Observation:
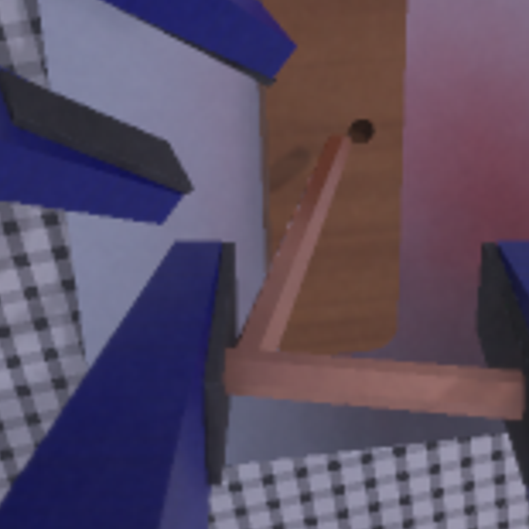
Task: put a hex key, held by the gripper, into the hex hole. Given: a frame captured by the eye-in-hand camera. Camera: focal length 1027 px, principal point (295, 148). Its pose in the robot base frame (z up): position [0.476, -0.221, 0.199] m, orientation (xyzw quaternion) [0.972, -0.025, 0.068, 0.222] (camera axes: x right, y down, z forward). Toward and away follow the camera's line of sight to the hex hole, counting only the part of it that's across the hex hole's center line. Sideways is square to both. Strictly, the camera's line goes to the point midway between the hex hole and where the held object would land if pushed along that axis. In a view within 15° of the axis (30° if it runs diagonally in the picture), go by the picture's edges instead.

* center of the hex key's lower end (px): (337, 145)
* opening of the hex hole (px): (361, 132)
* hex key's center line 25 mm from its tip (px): (319, 191)
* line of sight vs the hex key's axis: 18 deg
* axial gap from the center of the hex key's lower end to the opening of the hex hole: 10 mm
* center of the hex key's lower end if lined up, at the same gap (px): (371, 154)
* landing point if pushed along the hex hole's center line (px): (328, 123)

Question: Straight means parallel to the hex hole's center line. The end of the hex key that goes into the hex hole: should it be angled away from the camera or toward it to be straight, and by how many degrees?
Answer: Toward the camera, 15°

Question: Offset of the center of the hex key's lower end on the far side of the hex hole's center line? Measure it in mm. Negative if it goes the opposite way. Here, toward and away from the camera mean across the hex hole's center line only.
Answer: -5

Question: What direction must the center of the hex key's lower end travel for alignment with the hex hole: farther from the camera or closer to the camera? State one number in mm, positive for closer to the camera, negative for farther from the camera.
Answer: -5

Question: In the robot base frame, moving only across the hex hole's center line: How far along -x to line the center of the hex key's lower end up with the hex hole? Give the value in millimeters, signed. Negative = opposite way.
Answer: -6

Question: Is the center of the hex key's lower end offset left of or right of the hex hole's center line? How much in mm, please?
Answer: 5 mm left

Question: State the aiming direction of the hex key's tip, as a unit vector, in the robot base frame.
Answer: [0.29, -0.15, -0.94]

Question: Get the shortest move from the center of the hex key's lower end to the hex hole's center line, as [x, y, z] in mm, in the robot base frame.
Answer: [6.4, -2.3, 0.0]

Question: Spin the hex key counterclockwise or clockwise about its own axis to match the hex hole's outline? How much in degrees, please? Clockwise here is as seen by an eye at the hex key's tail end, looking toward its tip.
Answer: Hard to tell from this view: probably between 19 deg clockwise and 16 deg counterclockwise. I'd look again from closer, or from another side.

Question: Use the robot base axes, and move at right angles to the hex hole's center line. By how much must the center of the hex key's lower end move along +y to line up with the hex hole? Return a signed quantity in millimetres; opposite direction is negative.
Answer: -2

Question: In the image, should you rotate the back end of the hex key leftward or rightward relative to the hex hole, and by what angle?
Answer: Rightward, 13°

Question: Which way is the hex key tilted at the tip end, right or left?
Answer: Right

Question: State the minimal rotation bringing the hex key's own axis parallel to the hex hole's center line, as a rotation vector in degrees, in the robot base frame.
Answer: [9, 17, 0]
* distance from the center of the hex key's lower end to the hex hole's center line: 7 mm
